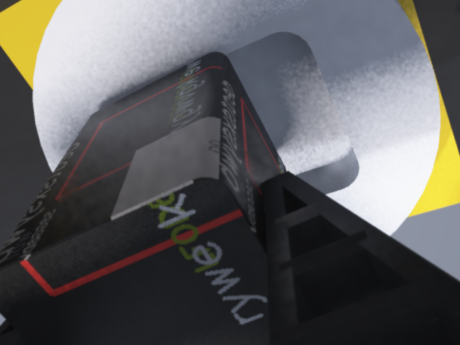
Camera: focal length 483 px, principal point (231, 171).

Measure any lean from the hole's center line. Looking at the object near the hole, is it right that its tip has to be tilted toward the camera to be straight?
Yes
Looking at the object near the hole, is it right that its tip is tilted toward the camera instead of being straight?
No
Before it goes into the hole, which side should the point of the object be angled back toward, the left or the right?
It should be angled back toward the right.
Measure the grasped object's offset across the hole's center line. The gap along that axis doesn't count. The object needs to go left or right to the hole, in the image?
Right
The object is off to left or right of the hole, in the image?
Left
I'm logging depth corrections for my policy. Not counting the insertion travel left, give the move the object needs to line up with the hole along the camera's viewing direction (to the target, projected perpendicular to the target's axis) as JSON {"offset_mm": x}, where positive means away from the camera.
{"offset_mm": -5.7}
